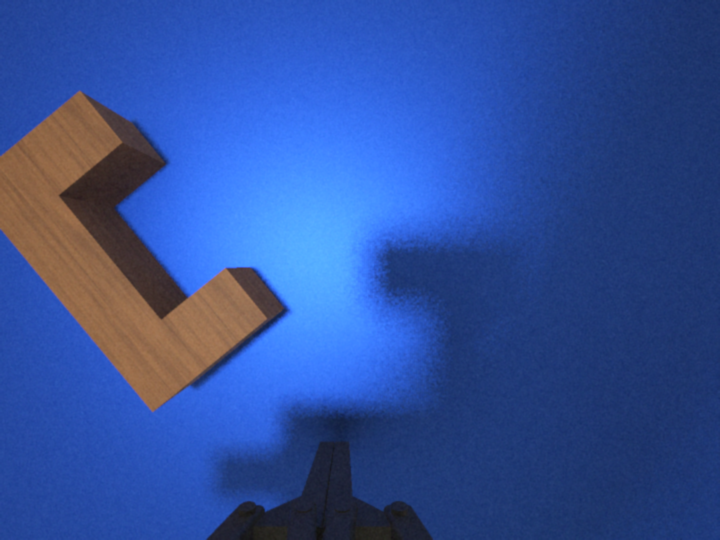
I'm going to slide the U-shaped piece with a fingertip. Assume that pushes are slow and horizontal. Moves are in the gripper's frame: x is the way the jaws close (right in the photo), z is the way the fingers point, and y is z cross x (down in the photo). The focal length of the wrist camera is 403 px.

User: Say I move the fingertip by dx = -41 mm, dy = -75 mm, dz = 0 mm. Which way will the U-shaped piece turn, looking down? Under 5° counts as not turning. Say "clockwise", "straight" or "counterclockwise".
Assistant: counterclockwise

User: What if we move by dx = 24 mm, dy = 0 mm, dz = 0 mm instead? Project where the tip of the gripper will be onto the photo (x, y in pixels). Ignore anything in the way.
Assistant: [398, 459]
